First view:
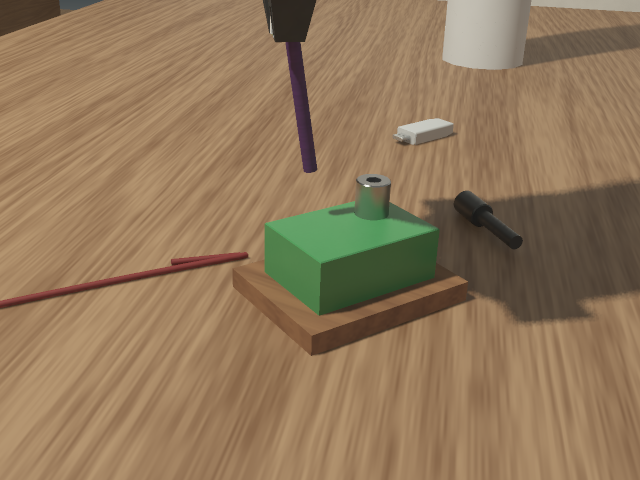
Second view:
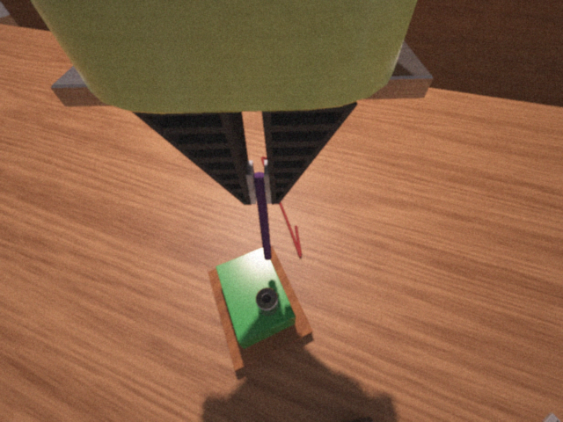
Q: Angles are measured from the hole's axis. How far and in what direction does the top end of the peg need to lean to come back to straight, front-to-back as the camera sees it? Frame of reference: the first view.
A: 2.0° away from the camera
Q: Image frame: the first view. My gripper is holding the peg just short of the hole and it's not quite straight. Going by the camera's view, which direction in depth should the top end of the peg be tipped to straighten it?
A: Away from the camera
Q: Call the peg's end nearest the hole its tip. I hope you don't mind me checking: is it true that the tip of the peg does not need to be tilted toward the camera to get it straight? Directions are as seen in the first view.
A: No
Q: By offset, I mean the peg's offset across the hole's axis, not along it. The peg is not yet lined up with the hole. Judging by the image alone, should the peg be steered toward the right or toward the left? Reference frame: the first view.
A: Toward the right
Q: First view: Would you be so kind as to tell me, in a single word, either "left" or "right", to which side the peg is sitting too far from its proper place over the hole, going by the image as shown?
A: left
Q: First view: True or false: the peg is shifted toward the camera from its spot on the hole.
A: True
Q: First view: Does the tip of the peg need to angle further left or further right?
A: Further left
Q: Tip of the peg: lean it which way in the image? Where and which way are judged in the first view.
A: Left
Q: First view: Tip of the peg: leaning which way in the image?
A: Right
